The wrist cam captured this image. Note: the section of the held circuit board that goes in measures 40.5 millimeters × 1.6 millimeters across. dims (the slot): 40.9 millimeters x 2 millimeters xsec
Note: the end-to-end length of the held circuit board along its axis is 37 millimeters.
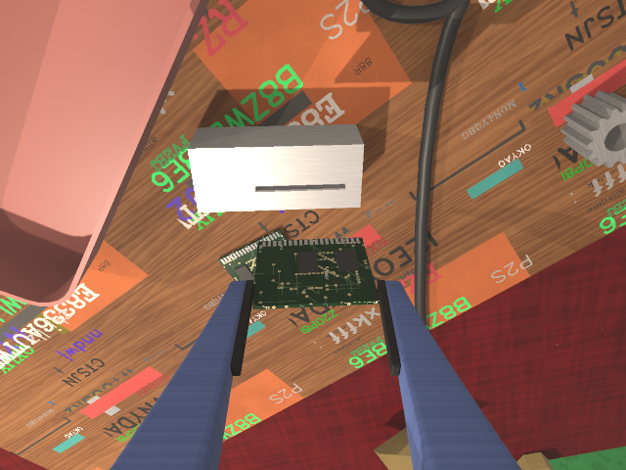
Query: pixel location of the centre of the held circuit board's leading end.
(310, 240)
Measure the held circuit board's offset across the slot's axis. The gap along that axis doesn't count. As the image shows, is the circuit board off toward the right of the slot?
Yes
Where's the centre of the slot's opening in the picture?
(301, 187)
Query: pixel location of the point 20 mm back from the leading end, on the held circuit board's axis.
(313, 272)
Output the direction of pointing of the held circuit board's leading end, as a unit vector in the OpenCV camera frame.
[-0.07, -0.54, 0.84]
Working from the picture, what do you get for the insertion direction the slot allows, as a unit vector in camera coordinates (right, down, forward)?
[-0.06, -0.54, 0.84]
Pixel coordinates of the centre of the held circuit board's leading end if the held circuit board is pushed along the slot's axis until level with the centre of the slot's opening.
(305, 194)
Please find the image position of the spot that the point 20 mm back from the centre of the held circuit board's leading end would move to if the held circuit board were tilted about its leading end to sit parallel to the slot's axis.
(313, 272)
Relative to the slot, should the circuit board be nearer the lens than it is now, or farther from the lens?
Nearer
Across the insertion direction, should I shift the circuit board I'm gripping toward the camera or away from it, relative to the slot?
I should shift it toward the camera.
